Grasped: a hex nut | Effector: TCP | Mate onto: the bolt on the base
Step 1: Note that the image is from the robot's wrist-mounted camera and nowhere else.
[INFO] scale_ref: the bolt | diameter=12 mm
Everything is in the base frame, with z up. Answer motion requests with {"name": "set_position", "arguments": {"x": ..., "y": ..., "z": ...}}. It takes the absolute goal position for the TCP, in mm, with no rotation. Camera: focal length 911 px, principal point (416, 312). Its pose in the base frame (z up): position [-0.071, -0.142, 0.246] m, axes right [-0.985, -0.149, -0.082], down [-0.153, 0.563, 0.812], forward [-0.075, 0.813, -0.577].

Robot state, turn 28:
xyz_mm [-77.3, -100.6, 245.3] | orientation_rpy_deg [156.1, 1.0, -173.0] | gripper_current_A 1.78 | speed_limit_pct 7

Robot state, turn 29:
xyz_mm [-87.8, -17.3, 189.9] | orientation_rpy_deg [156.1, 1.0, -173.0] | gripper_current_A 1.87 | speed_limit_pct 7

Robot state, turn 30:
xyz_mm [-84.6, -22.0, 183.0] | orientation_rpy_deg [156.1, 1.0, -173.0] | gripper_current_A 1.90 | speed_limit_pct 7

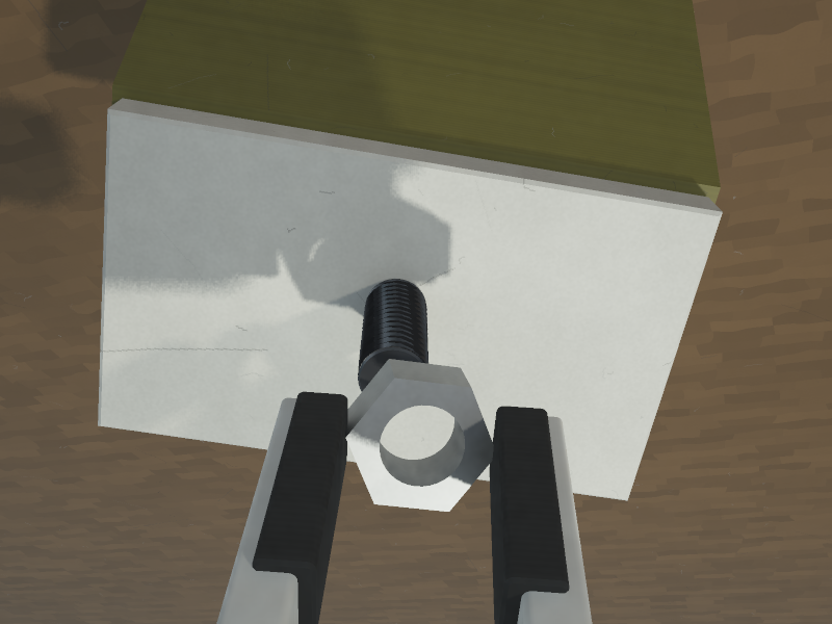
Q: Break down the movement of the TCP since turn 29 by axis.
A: [3.2, -4.7, -6.9]
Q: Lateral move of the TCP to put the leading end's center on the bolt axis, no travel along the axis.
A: {"name": "set_position", "arguments": {"x": -80.8, "y": -23.6, "z": 182.1}}
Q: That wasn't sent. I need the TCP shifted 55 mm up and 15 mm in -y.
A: {"name": "set_position", "arguments": {"x": -84.6, "y": -37.0, "z": 238.0}}
